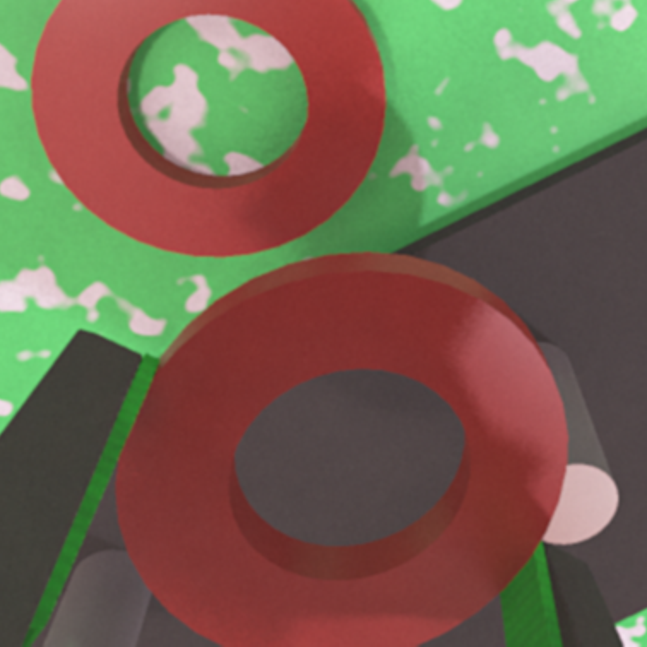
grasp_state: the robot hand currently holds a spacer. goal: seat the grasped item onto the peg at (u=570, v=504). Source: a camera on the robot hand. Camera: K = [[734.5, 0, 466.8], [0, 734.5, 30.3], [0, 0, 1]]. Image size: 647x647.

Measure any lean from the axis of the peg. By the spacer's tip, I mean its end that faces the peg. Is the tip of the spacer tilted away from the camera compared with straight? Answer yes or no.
yes
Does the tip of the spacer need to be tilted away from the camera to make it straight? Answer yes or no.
no
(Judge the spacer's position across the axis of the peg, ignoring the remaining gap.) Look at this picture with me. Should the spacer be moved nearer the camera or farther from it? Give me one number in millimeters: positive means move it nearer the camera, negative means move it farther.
-20 mm
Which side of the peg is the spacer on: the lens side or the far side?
the lens side
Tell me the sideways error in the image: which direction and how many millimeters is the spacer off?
Left, 23 mm
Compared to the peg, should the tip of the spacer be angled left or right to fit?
Right.
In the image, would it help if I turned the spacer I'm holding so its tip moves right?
Yes
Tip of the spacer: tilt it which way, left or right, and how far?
3.0° to the right
